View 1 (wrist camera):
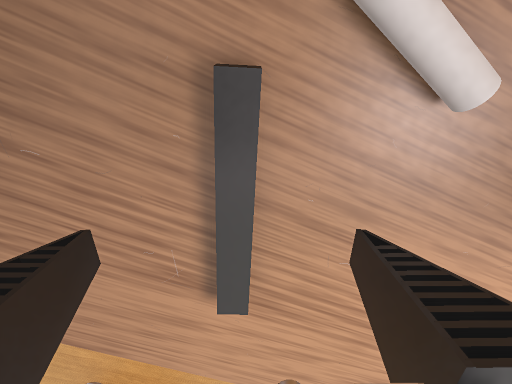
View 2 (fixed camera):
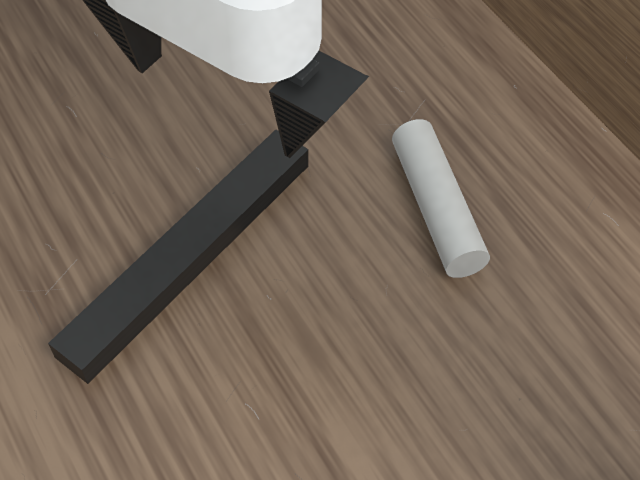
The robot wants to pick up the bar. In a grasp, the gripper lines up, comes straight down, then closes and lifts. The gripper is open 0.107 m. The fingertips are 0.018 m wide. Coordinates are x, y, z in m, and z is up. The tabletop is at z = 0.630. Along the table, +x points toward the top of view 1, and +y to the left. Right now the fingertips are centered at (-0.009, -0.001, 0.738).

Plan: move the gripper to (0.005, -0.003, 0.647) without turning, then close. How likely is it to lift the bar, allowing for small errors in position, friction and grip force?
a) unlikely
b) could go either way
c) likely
b

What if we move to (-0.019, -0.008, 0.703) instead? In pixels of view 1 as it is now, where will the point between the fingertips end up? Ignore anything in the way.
(243, 220)

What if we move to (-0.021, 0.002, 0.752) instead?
(215, 293)
